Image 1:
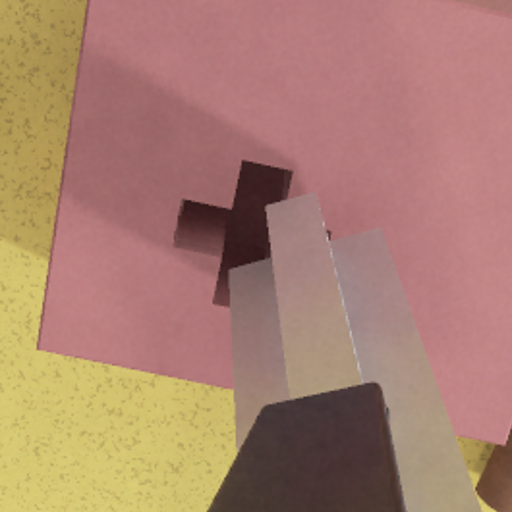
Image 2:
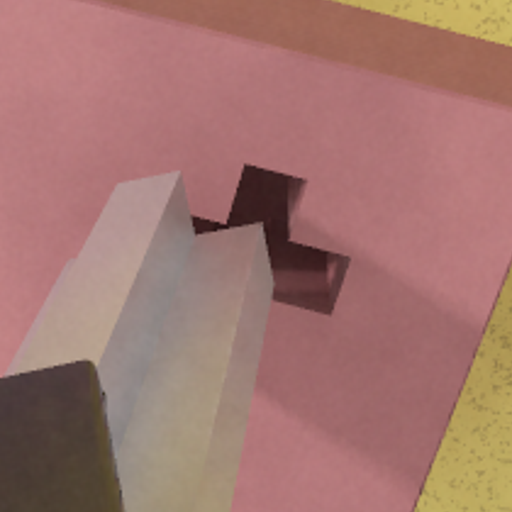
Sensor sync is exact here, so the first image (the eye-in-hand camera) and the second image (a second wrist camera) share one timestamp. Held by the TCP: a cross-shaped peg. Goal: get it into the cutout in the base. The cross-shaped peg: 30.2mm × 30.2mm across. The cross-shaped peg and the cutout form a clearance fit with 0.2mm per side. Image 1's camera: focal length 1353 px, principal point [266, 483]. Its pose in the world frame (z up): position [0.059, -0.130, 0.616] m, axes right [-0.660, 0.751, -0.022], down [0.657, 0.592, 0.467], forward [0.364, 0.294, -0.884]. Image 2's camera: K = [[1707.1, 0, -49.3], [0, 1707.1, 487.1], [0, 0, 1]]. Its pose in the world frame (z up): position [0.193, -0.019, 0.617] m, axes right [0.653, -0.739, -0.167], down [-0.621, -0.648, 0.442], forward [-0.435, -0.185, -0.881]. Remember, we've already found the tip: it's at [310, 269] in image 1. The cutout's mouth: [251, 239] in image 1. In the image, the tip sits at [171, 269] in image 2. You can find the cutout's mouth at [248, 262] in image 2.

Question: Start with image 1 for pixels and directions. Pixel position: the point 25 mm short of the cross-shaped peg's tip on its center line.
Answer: [320, 318]

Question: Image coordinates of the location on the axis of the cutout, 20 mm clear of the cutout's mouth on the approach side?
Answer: [248, 271]

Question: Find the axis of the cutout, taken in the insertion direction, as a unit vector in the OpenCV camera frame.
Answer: [0.02, -0.47, 0.88]

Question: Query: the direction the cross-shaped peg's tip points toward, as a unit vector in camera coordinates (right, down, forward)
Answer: [-0.04, -0.49, 0.87]

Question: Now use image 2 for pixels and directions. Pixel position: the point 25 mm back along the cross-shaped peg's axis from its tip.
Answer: [150, 323]

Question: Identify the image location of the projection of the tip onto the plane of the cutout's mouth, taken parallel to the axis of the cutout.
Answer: [174, 244]

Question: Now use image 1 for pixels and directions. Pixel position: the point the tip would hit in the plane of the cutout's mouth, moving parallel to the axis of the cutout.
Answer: [310, 250]

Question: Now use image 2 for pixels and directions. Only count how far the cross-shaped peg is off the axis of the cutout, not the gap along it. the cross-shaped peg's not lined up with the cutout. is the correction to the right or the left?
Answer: to the right

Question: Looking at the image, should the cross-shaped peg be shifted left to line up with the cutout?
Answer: No

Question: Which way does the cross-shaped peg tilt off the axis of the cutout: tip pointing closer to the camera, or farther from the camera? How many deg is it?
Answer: 1.1° farther

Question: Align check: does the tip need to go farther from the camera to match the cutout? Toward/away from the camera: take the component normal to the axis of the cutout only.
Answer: yes

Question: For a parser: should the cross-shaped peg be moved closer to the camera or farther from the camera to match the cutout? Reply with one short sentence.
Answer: It should be moved farther from the camera.

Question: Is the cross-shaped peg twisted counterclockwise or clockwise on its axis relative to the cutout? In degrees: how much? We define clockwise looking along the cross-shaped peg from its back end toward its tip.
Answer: 27.8° counterclockwise

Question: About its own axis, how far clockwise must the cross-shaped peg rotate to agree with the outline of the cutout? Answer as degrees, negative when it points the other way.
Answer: 27.8

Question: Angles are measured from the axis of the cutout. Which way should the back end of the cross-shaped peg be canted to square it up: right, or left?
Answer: It should be canted right.

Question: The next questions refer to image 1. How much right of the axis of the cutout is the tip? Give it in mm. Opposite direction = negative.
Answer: 11.8

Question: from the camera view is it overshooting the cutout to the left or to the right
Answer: to the right
